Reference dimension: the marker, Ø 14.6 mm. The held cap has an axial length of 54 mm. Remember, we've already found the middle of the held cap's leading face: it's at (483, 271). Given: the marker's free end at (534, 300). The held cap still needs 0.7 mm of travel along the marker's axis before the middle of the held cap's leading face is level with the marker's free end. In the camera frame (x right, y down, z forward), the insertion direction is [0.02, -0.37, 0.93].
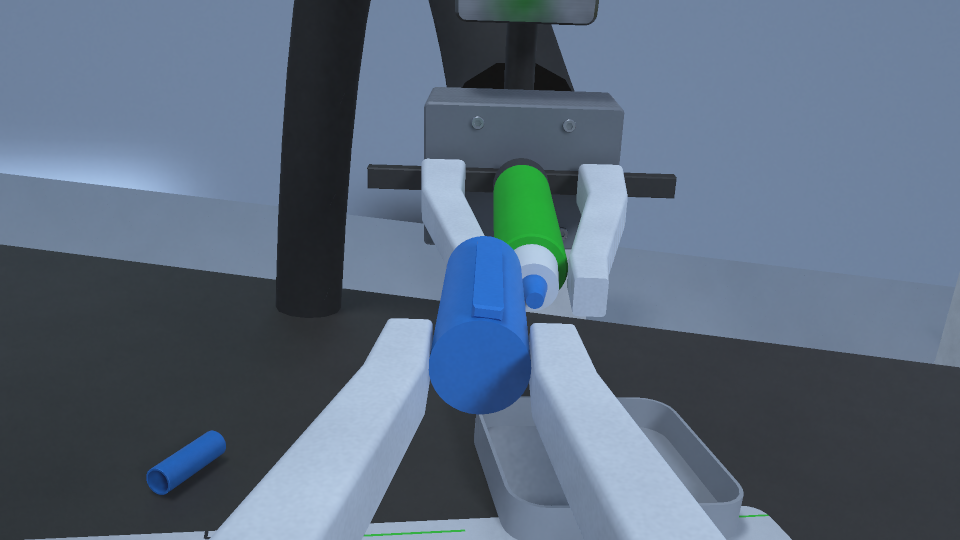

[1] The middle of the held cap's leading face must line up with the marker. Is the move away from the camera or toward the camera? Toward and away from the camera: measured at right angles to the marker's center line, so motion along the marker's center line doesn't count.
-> away
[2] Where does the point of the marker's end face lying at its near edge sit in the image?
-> (534, 292)
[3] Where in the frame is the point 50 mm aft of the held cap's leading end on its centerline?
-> (480, 358)
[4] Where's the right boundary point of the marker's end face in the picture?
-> (543, 300)
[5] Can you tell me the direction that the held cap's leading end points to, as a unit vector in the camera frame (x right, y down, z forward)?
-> [0.02, -0.31, 0.95]
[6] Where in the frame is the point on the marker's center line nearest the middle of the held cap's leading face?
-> (535, 301)
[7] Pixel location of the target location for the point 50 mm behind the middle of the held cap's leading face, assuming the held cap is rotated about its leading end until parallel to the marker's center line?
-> (480, 373)
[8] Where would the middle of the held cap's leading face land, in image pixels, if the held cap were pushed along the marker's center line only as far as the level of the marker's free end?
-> (483, 270)
